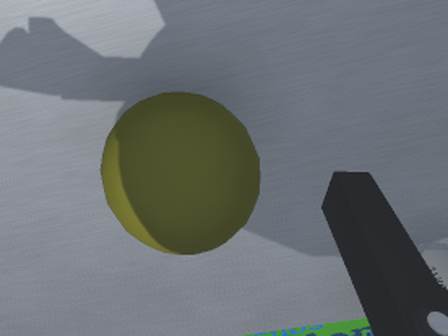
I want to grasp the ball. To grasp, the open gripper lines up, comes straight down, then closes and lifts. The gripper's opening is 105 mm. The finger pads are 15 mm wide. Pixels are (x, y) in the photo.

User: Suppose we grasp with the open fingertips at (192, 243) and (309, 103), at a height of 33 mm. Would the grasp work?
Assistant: No
